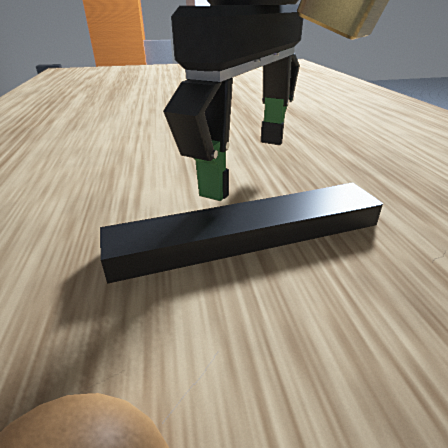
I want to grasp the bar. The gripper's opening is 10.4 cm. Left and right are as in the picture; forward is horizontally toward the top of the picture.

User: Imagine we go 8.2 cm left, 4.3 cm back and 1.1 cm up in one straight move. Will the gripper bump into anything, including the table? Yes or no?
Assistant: No
